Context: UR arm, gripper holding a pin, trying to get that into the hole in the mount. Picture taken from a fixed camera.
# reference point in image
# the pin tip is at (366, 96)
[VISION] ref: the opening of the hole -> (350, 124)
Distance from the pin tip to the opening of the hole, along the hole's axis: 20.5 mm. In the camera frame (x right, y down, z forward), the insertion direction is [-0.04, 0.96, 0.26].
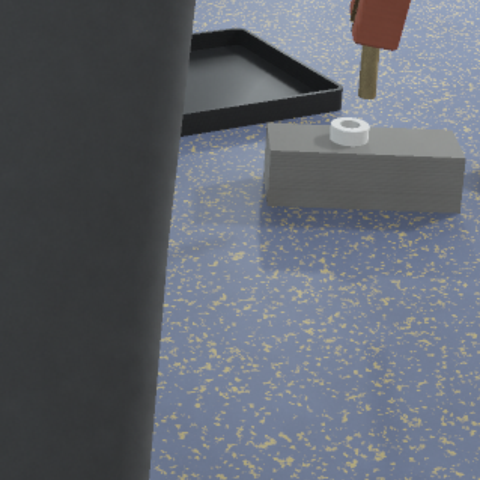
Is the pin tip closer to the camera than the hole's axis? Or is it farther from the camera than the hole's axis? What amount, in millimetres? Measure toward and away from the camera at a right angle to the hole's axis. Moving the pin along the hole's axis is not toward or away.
Closer, 12 mm
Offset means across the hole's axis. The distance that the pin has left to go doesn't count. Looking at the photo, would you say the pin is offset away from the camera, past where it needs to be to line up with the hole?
No
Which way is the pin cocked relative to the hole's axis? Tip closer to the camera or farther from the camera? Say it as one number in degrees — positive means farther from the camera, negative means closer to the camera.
3
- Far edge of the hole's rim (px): (350, 120)
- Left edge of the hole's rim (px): (339, 123)
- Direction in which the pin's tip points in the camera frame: [-0.04, 0.95, 0.31]
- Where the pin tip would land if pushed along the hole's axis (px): (363, 134)
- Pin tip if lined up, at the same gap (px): (353, 86)
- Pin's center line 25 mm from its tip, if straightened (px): (370, 48)
